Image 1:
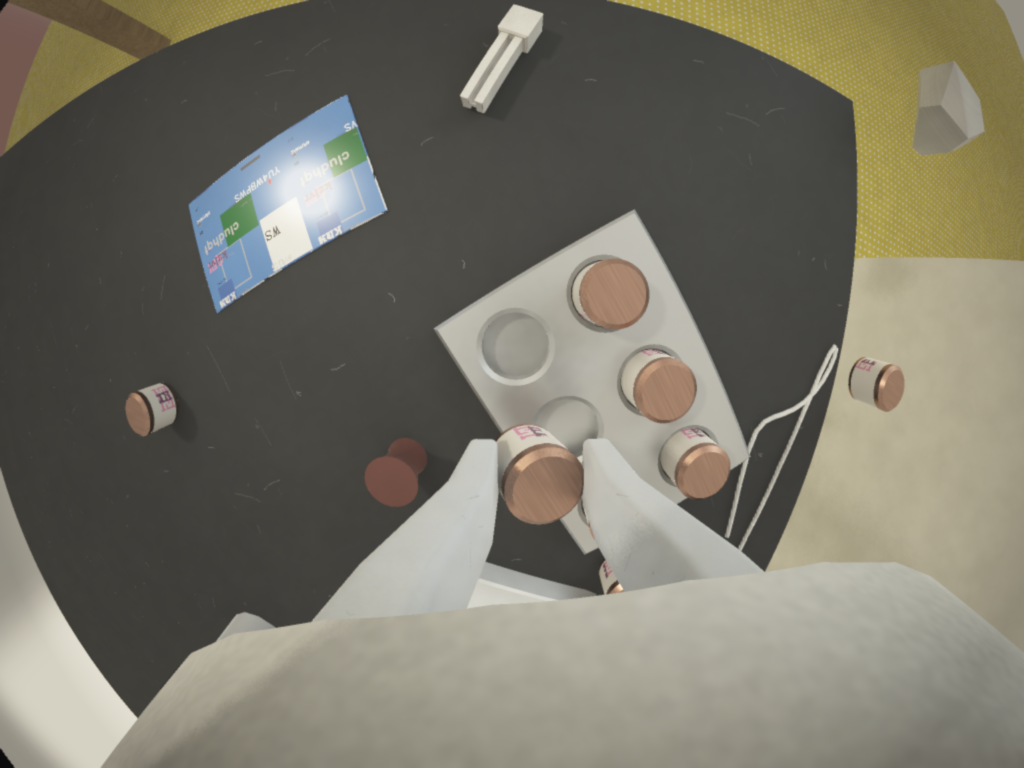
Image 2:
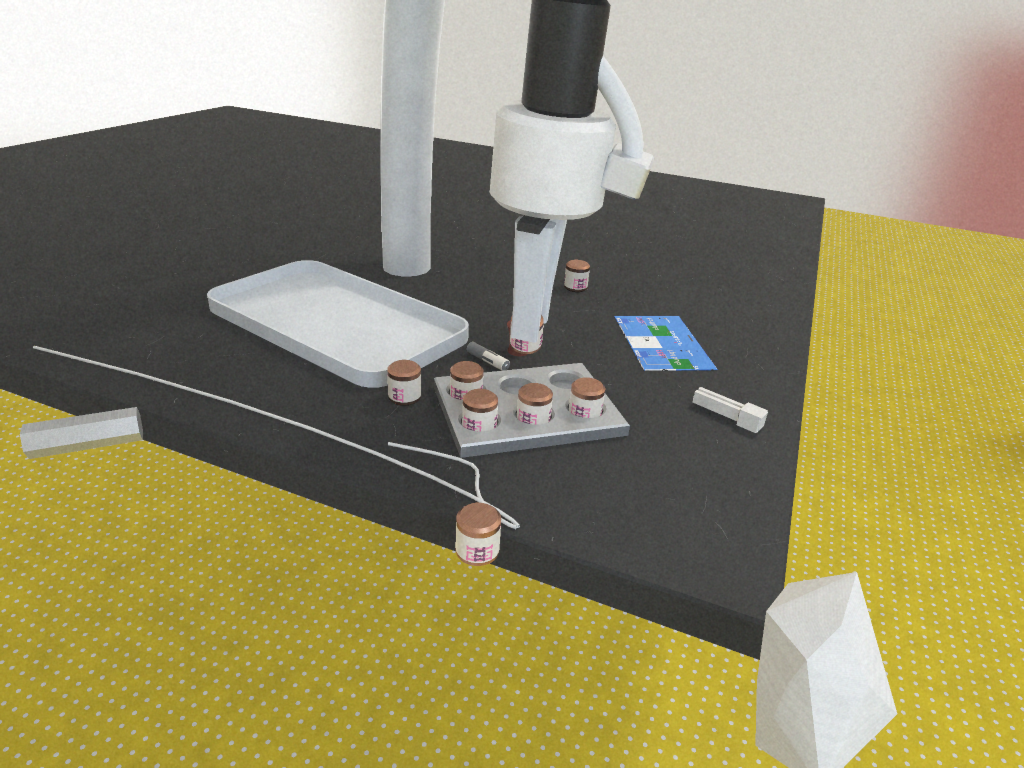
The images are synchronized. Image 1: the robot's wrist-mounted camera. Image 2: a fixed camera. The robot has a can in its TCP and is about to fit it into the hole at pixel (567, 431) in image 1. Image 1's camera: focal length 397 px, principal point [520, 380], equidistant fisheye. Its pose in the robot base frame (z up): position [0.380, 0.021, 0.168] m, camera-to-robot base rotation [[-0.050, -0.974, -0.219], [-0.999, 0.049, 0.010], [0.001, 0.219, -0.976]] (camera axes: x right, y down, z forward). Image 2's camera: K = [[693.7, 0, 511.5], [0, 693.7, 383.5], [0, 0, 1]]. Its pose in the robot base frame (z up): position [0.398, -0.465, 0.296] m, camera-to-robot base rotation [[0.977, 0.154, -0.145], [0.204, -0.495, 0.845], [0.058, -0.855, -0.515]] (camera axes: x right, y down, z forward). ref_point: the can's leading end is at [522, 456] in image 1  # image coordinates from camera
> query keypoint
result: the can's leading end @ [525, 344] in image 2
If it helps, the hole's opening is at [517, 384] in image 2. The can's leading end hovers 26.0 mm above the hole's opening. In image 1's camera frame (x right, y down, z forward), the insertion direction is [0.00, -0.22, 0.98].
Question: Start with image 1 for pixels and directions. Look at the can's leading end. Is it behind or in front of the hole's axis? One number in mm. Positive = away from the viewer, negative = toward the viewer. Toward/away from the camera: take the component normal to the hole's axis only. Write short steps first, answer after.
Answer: Image 1: leading end at [522, 456], hole at [567, 431]
Image 2: leading end at [525, 344], hole at [517, 384]
Let g be the gap along the axis, d the offset away from image 1's camera, and s the offset to the right in image 1
s ≈ -18.9 mm
In image 1 it looks 3.3 mm out along the axis: 0.36 g + 0.92 d + 0.14 s = 3.3
In image 2 it looks 32.0 mm out along the axis: 0.86 g + 0.02 d - 0.51 s = 32.0
Solving: g = 26.1 mm, d = -3.7 mm
=> -3.7
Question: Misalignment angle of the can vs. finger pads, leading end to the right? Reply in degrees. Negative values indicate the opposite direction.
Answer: -15
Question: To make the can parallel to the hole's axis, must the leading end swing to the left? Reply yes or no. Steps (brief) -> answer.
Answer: Leading end at [522, 456]
20 mm back along its center line: [539, 478]
If it were straight, that would be at [522, 481]
The difference has a component of 17.0 px to the right
At about 3.2 px/mm, that's 17.0 / 3.2 = 5.3 mm
Its tail end leans asin(5.3 / 20) = 15° that way, so its leading end points to the left
=> No
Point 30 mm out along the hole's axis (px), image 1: [577, 461]
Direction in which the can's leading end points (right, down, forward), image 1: [-0.26, -0.18, 0.95]
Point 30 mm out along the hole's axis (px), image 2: [519, 351]
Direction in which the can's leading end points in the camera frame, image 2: [-0.03, 0.69, 0.72]
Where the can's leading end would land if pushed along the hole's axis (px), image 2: [523, 372]
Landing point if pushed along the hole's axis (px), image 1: [521, 431]
